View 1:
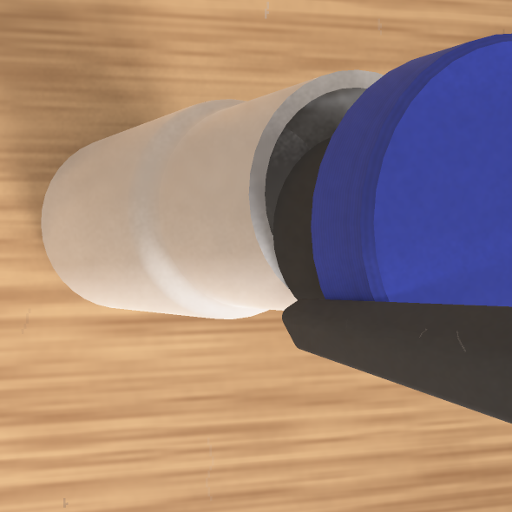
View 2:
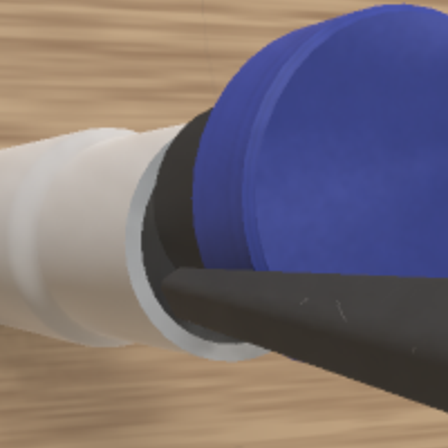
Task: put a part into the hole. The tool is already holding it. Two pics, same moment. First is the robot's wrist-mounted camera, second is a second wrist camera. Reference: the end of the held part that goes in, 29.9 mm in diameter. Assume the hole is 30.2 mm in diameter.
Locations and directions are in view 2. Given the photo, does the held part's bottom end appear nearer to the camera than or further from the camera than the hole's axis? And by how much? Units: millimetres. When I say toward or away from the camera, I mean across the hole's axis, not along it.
0.3 mm further

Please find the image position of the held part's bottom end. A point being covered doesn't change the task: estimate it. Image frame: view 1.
(360, 230)

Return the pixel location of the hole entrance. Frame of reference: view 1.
(358, 193)

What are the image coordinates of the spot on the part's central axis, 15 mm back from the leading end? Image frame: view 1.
(429, 226)

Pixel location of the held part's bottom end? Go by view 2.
(242, 202)

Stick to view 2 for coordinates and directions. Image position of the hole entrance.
(235, 239)

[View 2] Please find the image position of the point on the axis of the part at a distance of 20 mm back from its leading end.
(337, 196)

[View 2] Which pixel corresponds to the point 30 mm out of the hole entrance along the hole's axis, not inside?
(386, 241)

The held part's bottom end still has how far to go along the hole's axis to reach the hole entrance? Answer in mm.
1.1 mm

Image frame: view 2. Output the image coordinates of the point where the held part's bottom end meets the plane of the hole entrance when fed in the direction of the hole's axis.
(237, 202)

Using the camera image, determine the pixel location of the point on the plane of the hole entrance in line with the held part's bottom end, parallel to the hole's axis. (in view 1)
(356, 231)
